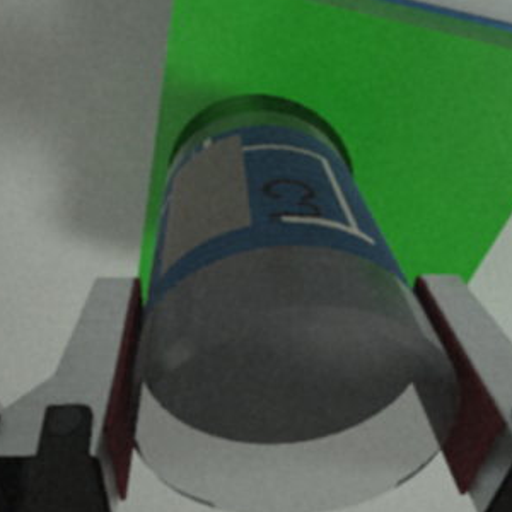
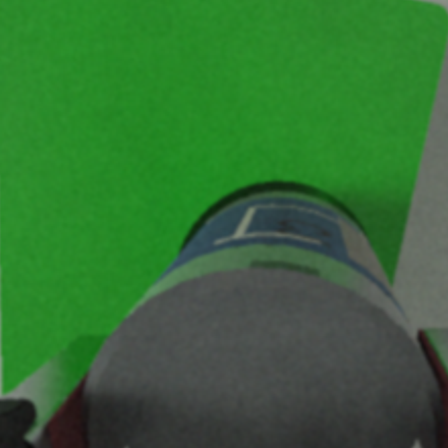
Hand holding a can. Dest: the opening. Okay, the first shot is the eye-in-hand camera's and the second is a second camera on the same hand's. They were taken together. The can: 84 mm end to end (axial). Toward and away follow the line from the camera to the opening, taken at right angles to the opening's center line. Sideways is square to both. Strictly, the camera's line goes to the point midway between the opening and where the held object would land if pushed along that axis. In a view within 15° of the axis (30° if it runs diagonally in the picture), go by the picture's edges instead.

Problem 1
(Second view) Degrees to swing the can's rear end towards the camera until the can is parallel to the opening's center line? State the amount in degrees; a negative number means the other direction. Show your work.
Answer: Leading end at (281, 291)
50 mm back along its center line: (272, 362)
If it were straight, that would be at (318, 363)
The difference has a component of 20.2 px towards the camera
At about 4.18 px/mm, that's 20.2 / 4.18 = 4.8 mm
Its rear end leans asin(4.8 / 50) = 6° that way, so its leading end points away from the camera
So: -6
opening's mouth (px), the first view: (258, 184)
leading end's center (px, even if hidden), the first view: (255, 194)
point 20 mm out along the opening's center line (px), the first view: (250, 215)
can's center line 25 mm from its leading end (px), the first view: (262, 240)
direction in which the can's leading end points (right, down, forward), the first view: [-0.02, -0.52, 0.85]
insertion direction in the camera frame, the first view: [0.18, -0.50, 0.85]
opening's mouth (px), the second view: (277, 284)
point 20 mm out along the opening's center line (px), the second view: (288, 306)
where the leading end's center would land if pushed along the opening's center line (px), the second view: (277, 284)
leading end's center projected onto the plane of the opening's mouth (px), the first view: (258, 184)
